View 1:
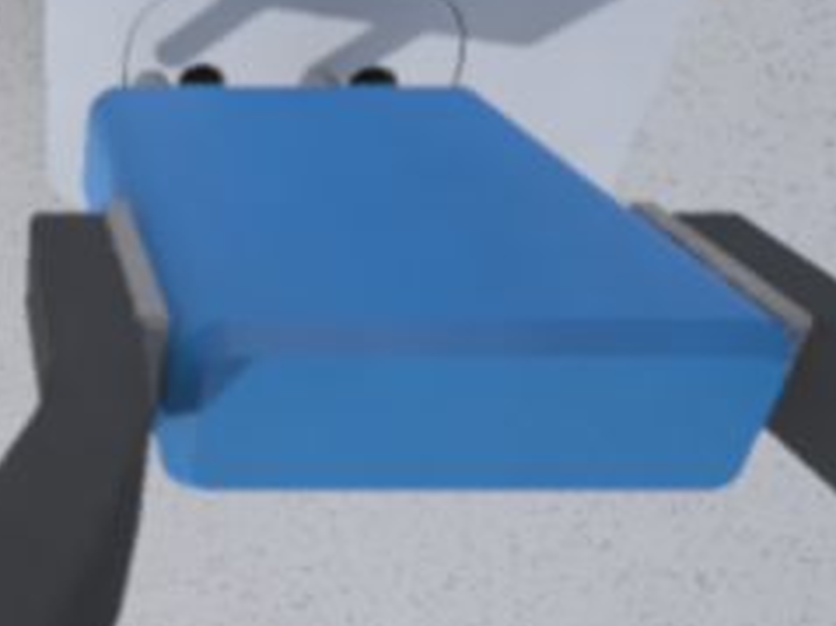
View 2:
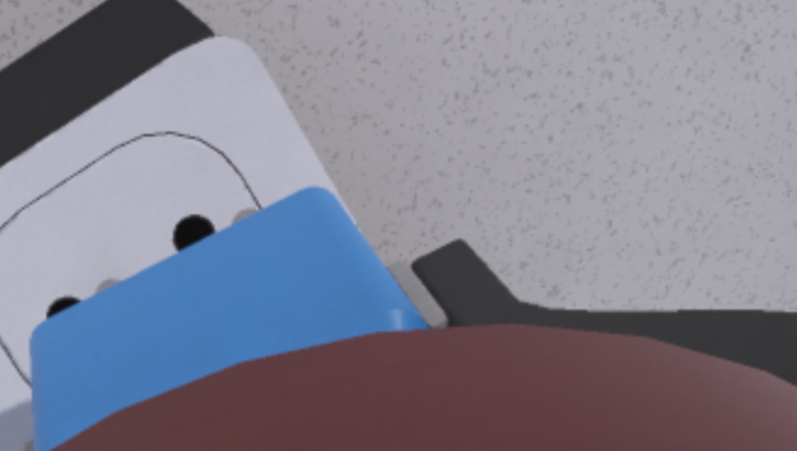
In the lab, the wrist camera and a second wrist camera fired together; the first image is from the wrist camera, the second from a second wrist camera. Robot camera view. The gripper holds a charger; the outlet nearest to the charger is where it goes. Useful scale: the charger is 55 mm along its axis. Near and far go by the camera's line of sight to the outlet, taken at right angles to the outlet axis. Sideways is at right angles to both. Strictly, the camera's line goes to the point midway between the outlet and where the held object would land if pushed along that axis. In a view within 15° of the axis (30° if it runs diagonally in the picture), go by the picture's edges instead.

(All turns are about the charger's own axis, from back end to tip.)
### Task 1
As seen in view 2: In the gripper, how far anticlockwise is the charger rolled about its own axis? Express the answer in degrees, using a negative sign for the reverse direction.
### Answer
0
